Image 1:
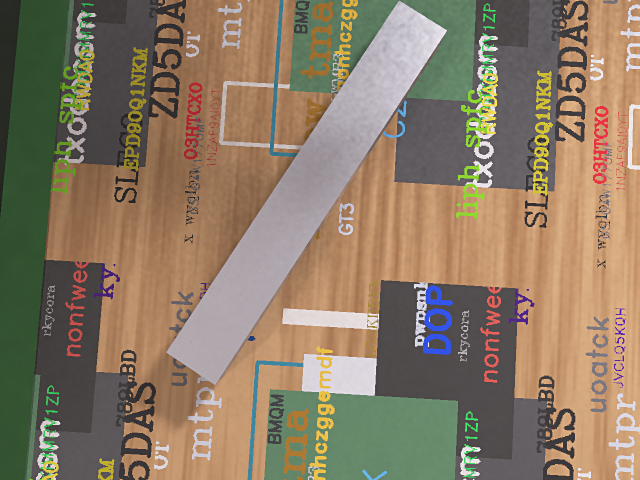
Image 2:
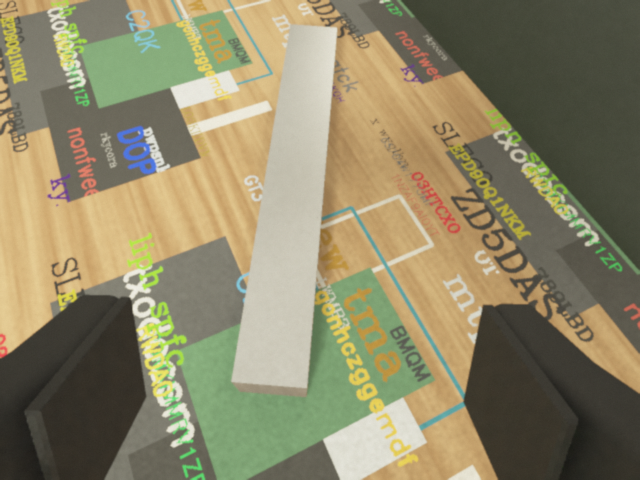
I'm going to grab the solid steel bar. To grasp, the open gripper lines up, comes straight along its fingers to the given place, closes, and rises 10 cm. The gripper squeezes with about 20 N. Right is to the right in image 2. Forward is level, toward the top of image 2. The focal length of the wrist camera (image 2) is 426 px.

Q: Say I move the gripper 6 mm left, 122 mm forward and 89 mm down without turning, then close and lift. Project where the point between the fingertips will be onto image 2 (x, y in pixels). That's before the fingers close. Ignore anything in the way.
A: (297, 155)

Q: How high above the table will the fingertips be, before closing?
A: 43 mm

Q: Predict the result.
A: The fingers miss it, and close on air.

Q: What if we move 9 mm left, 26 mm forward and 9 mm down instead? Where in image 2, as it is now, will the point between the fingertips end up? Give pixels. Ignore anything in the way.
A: (271, 253)

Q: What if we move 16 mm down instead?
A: (306, 367)
